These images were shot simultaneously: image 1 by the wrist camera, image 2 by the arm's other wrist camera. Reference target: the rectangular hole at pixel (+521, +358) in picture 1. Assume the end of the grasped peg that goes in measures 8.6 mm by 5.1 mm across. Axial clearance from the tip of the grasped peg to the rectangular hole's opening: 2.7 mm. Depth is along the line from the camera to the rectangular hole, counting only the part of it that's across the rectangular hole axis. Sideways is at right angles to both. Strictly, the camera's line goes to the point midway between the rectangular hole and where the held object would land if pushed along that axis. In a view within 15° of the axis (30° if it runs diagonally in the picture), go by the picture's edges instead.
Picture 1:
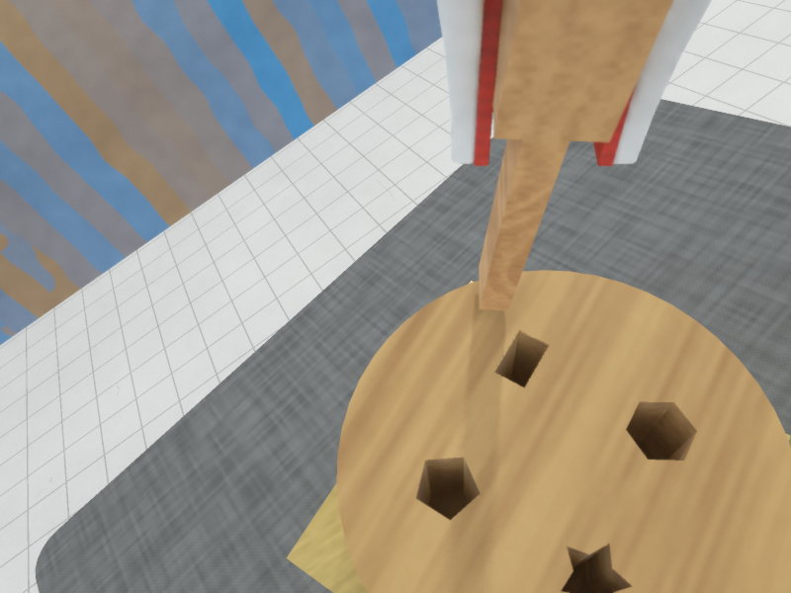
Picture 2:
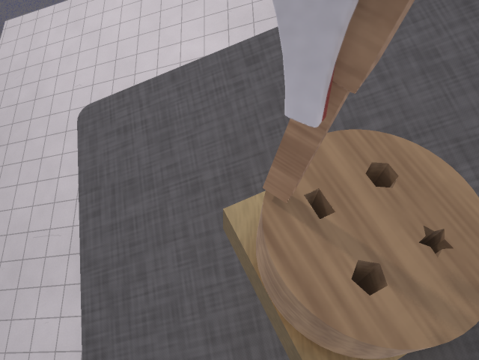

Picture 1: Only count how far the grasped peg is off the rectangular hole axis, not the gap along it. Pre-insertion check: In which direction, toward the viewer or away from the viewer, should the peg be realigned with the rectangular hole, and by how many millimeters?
Toward the viewer, 11.6 mm

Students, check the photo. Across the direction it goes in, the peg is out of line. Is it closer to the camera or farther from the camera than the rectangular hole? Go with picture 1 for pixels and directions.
Farther

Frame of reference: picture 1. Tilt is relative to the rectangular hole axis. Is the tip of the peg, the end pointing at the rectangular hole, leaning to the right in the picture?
No

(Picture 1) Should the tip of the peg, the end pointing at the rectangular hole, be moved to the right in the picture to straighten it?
Yes

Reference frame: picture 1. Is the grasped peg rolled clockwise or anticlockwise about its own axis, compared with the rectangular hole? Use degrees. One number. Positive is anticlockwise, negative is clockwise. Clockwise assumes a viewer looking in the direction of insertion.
+29.4

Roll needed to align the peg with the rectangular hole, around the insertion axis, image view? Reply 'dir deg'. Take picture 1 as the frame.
cw 29.4

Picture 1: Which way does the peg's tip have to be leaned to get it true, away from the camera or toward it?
Toward
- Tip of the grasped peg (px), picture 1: [493, 288]
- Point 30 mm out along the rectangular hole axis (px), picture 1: [540, 265]
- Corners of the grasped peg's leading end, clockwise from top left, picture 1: [479, 266], [507, 267], [508, 310], [478, 309]
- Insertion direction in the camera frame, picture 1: [0.09, 0.49, 0.87]
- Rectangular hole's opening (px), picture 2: [319, 203]
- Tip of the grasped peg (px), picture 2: [278, 189]
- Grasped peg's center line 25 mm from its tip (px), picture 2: [302, 139]
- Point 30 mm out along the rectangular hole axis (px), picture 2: [348, 145]
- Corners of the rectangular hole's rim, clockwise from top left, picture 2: [304, 195], [319, 188], [335, 211], [320, 219]
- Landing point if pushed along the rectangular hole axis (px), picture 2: [277, 194]
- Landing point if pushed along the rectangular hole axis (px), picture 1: [492, 295]

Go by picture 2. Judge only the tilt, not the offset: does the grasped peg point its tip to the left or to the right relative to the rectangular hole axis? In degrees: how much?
5.7° left

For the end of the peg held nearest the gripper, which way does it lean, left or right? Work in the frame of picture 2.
right
